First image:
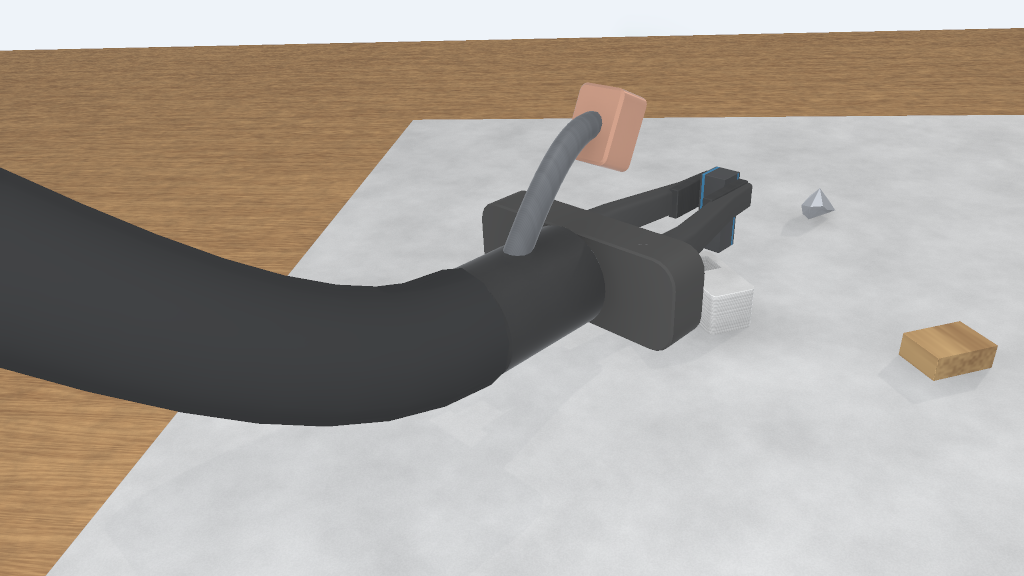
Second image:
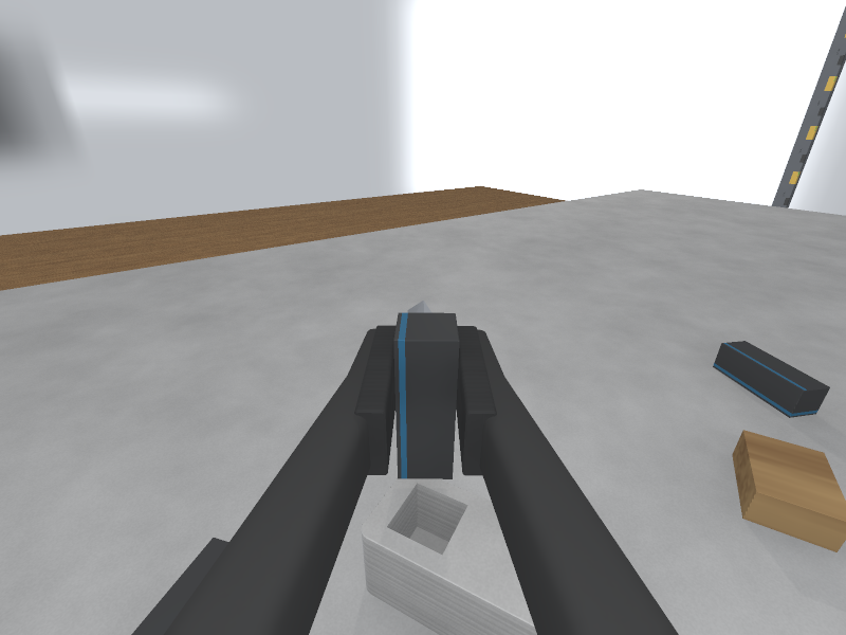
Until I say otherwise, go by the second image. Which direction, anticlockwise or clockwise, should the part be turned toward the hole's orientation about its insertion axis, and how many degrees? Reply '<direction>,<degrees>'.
clockwise,28
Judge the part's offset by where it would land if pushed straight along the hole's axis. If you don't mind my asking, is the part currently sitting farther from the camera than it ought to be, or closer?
farther
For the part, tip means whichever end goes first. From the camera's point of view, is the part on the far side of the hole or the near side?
The far side
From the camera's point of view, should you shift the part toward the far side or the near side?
The near side
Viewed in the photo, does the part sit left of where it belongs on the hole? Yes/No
Yes
